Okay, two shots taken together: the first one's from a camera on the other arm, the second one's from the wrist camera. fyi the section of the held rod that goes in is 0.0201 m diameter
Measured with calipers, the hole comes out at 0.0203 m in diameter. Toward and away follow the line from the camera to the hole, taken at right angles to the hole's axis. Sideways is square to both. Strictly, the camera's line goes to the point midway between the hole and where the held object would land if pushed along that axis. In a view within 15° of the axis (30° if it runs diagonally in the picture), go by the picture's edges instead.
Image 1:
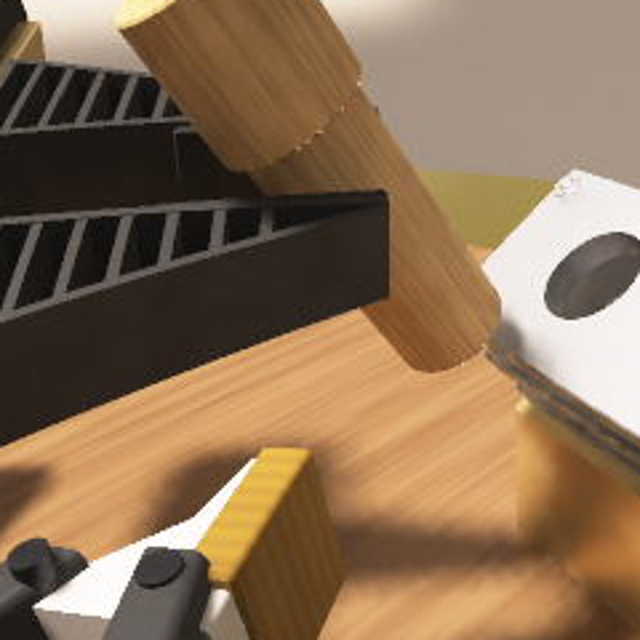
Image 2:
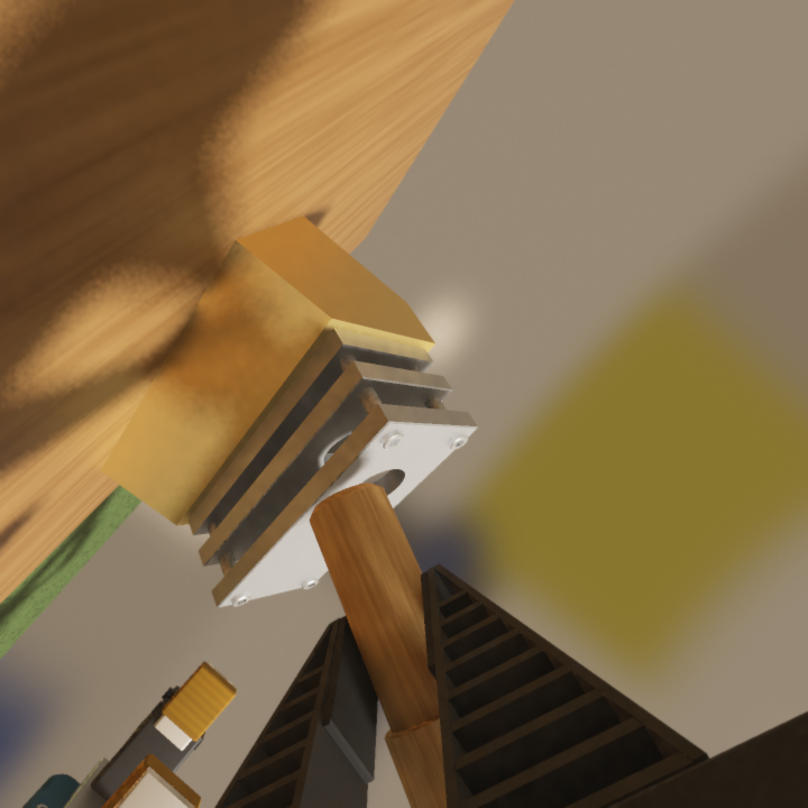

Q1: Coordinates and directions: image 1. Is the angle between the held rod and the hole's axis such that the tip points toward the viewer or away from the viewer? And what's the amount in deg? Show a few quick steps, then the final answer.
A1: If it were straight, the held rod would be seen about 57° from end-on
It's seen about 50° from end-on
Its tail end leans 57 - 50 = 7° toward the viewer, so its tip points away from the viewer
Answer: away, 7°
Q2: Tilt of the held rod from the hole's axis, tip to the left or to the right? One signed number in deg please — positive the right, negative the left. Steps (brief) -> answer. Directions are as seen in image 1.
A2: Tip at (455, 331)
50 mm back along its center line: (297, 120)
If it were straight, that would be at (266, 128)
The difference has a component of 30.9 px to the right
At about 6.95 px/mm, that's 30.9 / 6.95 = 4.4 mm
Its tail end leans asin(4.4 / 50) = 5° that way, so its tip points to the left
Answer: -5
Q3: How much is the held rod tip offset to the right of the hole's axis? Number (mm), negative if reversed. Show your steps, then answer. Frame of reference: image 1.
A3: Tip at (455, 331), hole at (593, 274)
Gap along the axis ≈ 7.3 mm
Pushed straight in, it lands at (479, 356)
Its miss has a component of 140.0 px to the left
Scale that way ≈ 5.63 px/mm
Offset = 140.0 / 5.63 = 24.9 mm
Answer: -24.9
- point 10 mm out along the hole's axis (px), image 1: (564, 236)
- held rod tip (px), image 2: (344, 498)
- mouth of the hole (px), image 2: (375, 489)
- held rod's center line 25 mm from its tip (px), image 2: (384, 593)
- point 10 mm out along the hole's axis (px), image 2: (390, 517)
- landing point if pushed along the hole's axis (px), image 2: (332, 474)
